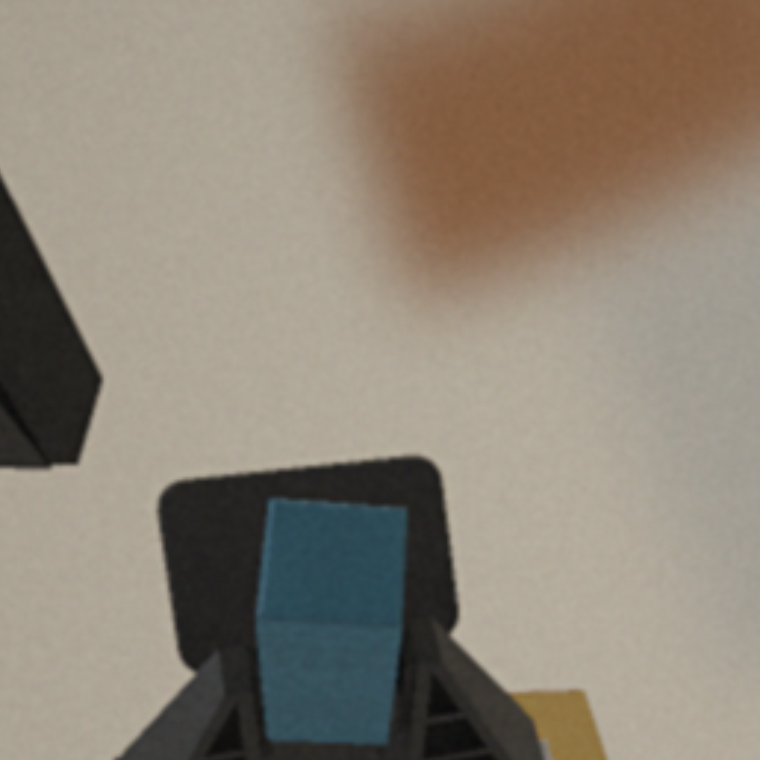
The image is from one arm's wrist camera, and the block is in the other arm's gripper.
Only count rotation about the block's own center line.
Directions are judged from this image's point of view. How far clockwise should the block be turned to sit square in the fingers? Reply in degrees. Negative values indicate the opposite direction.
-13

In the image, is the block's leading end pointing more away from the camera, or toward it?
toward

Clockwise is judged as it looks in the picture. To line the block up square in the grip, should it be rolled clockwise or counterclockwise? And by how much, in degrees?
counterclockwise, 13°
